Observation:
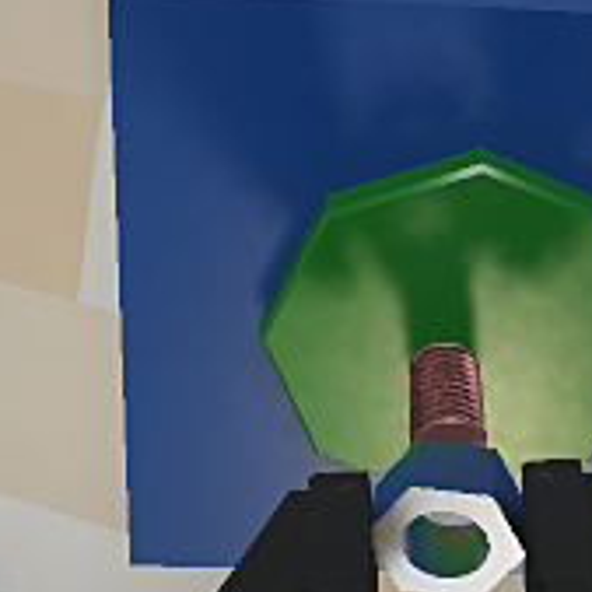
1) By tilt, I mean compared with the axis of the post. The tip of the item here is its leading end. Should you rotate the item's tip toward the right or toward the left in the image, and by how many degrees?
Toward the left, 7°

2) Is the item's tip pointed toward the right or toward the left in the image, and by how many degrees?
Toward the right, 7°
